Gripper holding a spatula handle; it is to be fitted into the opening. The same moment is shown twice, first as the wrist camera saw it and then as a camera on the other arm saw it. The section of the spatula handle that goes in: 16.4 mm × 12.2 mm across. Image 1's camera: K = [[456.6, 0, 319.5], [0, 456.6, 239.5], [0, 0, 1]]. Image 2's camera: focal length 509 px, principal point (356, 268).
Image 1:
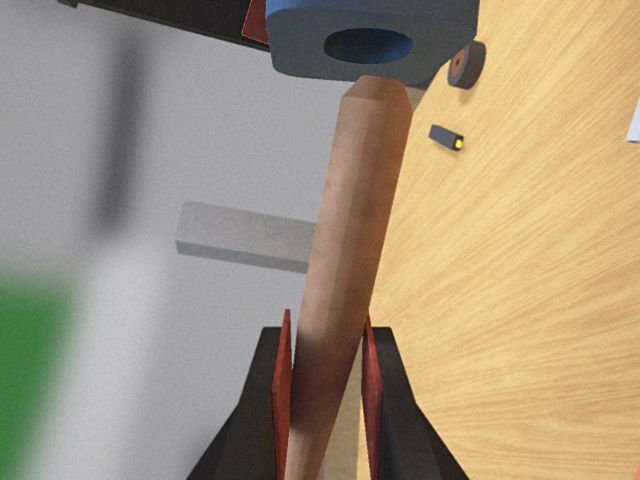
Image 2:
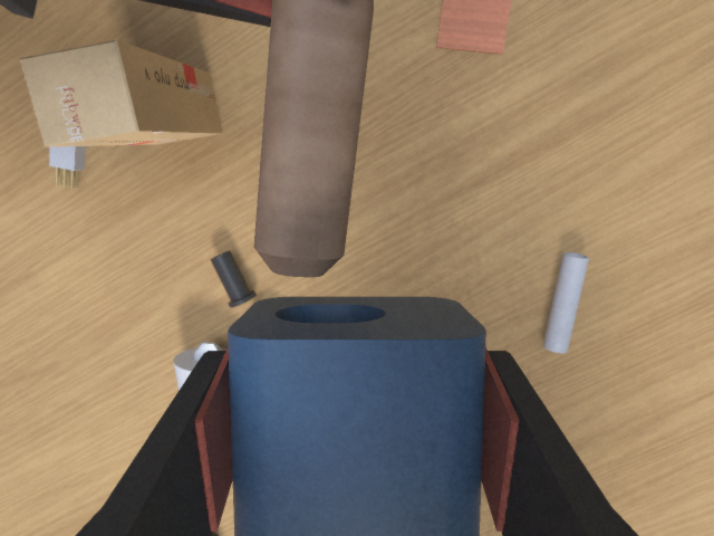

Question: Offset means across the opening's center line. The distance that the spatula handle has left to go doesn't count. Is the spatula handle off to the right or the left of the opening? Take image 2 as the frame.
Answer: It's off to the left.
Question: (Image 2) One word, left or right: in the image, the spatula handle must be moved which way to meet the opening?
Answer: right
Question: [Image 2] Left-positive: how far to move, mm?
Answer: -6.0 mm
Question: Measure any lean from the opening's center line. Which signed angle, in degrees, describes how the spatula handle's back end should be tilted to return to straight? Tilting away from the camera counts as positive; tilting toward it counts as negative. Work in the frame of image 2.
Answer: +7.5°
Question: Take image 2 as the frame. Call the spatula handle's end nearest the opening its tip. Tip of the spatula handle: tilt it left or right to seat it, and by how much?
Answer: Right by 6.5°
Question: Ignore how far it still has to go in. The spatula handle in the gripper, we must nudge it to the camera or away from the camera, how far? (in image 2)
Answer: To the camera, 2.8 mm.
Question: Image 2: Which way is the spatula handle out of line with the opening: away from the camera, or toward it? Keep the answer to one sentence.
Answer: It is out of line away from the camera.
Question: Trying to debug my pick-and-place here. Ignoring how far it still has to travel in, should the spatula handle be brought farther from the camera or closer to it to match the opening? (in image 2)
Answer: Closer
